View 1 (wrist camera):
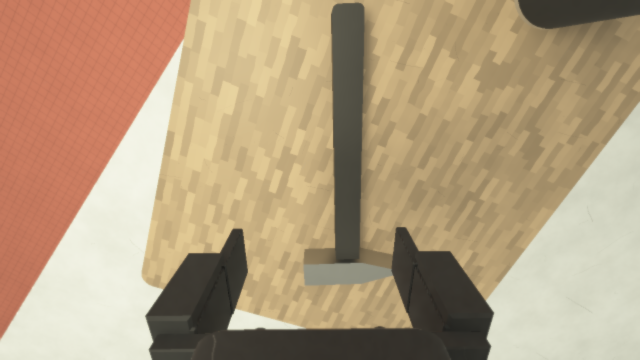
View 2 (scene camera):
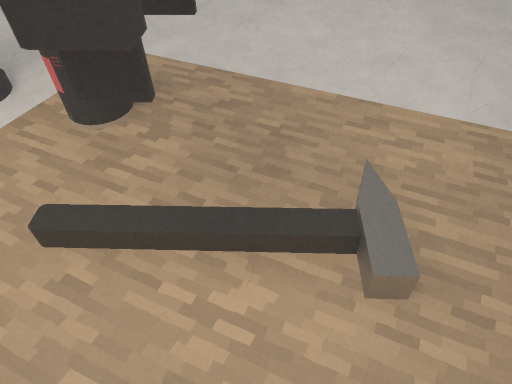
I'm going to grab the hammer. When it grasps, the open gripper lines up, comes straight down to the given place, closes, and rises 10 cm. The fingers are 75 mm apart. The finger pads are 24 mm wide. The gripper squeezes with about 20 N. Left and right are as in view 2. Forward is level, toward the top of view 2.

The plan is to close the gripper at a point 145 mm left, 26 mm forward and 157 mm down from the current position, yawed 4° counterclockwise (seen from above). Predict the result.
It slips out as the fingers close.
